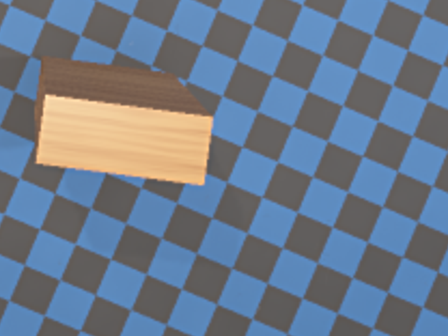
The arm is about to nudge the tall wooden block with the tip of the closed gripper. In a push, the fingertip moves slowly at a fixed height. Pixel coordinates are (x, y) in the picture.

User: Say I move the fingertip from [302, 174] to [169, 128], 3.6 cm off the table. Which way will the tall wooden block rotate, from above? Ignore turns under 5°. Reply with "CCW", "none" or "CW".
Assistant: none
